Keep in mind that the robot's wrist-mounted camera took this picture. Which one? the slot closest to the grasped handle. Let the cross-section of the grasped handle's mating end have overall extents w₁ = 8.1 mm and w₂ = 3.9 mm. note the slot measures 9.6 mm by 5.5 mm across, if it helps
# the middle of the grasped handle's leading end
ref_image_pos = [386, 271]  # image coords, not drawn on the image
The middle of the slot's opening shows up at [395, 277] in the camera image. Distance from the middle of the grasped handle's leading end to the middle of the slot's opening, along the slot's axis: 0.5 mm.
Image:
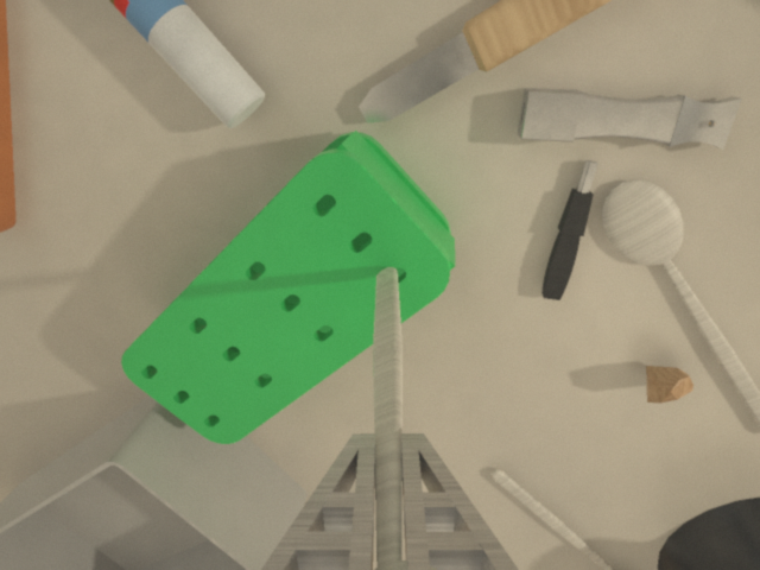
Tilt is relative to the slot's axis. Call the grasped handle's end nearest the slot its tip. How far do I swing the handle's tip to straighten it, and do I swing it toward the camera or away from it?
7.0°, toward the camera
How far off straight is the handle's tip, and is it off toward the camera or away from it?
7.0°, away from the camera
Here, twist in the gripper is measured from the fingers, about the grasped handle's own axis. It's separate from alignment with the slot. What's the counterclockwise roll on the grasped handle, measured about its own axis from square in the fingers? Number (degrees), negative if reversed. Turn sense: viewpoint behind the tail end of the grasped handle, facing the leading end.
26.4
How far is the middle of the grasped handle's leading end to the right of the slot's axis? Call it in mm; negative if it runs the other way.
-3.5
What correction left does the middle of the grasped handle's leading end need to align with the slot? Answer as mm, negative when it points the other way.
-3.5
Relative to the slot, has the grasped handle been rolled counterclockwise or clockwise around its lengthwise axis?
Clockwise
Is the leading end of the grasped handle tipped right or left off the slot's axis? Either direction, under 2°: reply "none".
Left
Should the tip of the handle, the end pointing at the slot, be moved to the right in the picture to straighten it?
Yes
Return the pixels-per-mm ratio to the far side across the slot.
2.4
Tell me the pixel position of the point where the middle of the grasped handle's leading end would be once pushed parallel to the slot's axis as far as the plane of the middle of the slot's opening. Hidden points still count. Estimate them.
[387, 270]
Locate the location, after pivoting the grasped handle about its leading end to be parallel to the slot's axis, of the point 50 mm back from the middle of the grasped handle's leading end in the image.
[365, 349]
